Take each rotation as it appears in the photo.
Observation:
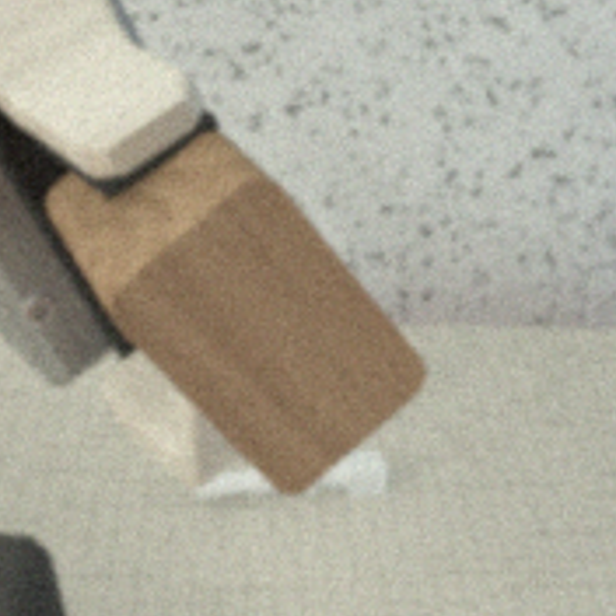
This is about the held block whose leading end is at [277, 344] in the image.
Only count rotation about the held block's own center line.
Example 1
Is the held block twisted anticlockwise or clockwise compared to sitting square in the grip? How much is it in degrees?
11° anticlockwise
